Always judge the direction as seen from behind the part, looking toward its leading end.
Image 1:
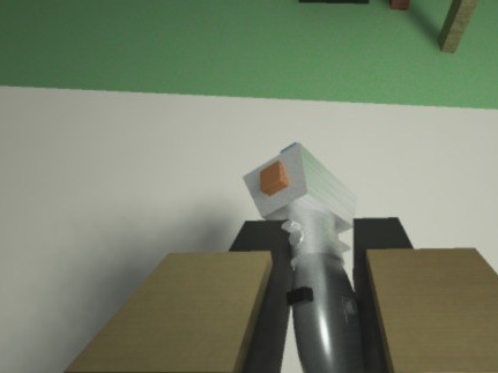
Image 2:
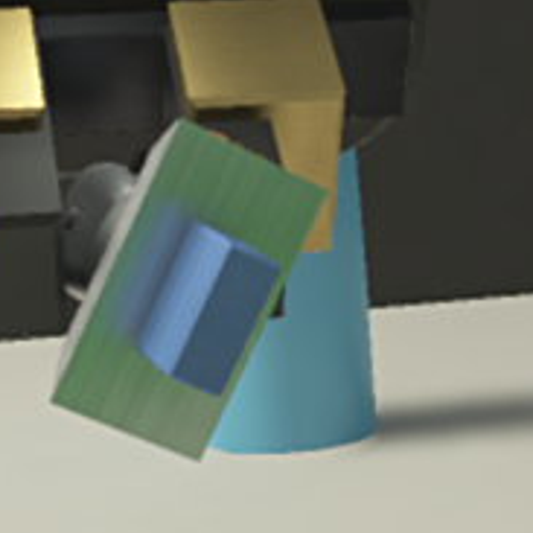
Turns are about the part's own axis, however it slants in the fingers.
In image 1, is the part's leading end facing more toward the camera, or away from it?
Away
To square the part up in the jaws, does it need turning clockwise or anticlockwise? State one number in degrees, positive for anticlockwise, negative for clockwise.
-29
